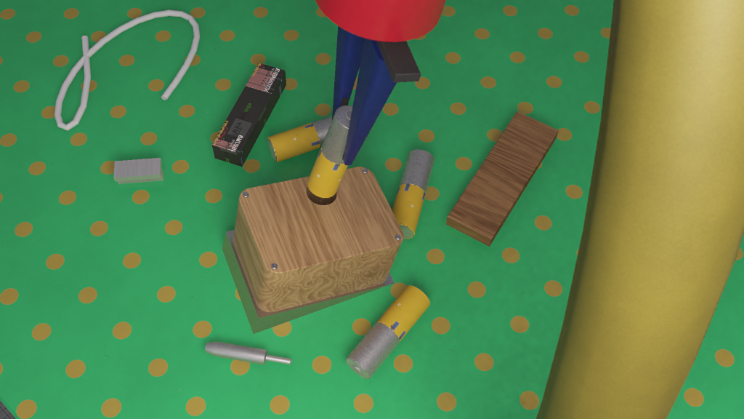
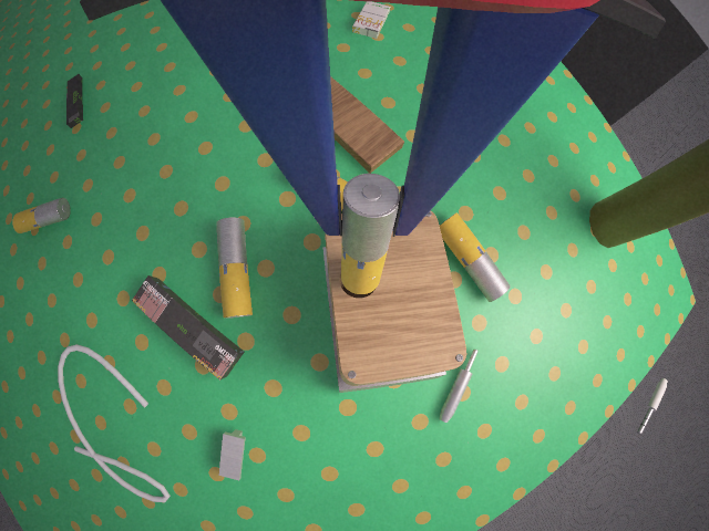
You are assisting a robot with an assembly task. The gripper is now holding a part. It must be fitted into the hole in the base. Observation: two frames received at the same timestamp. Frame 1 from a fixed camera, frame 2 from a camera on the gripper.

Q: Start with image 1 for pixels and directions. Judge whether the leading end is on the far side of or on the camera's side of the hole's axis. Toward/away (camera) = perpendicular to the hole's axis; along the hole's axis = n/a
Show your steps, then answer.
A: Image 1: leading end at [322, 186], hole at [321, 192]
Image 2: leading end at [360, 276], hole at [358, 279]
Let g be the gap along the axis, d the offset away from image 1's camera, and s the offset to the right in image 1
s ≈ -0.8 mm
In image 1 it looks 4.4 mm out along the axis: 0.63 g + 0.78 d = 4.4
In image 2 it looks 0.7 mm across the axis (right is positive): -0.97 d + 0.26 s = 0.7
Solving: g = 8.1 mm, d = -0.9 mm
Answer: Camera's side

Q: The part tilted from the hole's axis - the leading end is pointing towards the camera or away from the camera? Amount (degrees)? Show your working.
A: If it were straight, the part would be seen about 39° from end-on
It's seen about 42° from end-on
Its back end leans 42 - 39 = 3° away from the camera, so its leading end points towards the camera
Answer: 3° towards

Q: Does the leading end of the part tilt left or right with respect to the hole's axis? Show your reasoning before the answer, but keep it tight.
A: Leading end at [322, 186]
50 mm back along its center line: [342, 138]
If it were straight, that would be at [334, 138]
The difference has a component of 7.3 px right
At about 1.55 px/mm, that's 7.3 / 1.55 = 4.7 mm
Its back end leans asin(4.7 / 50) = 5° that way, so its leading end points left
Answer: Left
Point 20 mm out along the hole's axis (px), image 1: [326, 174]
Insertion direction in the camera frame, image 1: [-0.20, 0.59, 0.78]
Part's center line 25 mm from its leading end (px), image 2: [363, 254]
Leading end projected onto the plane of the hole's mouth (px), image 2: [359, 281]
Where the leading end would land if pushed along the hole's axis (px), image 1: [320, 193]

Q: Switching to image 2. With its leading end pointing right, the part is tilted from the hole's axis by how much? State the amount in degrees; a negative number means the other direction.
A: +1
